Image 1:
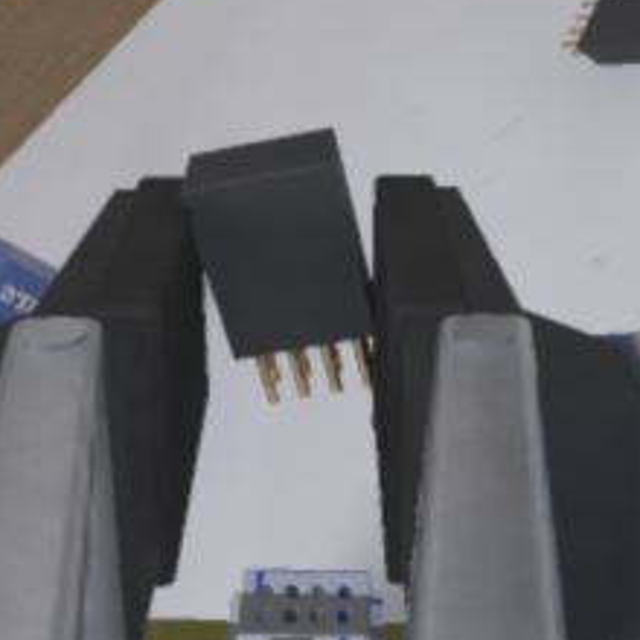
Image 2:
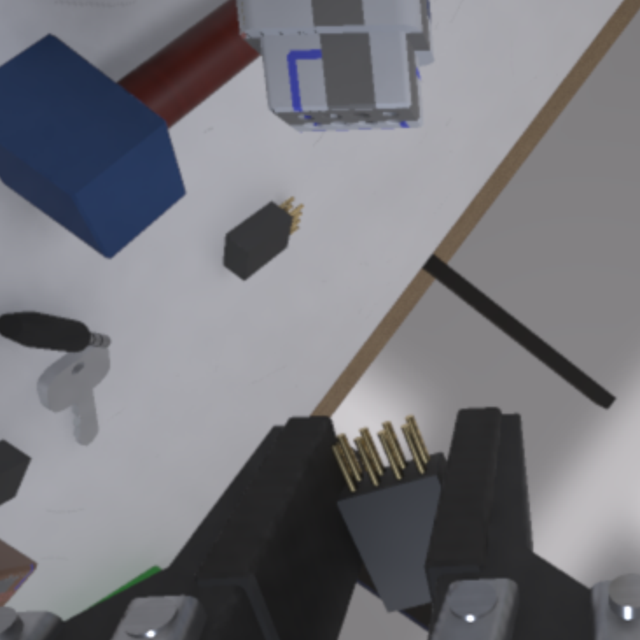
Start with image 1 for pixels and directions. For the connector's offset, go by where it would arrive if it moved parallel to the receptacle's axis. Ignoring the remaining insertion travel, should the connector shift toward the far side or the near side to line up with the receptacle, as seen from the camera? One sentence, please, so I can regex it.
It should shift toward the near side.
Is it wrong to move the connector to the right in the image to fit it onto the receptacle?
Yes
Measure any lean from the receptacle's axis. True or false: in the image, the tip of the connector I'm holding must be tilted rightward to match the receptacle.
False
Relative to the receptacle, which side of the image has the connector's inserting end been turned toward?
Right
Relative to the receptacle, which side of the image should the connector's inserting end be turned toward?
Left
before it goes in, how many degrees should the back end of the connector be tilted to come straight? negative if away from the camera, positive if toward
+14.0°
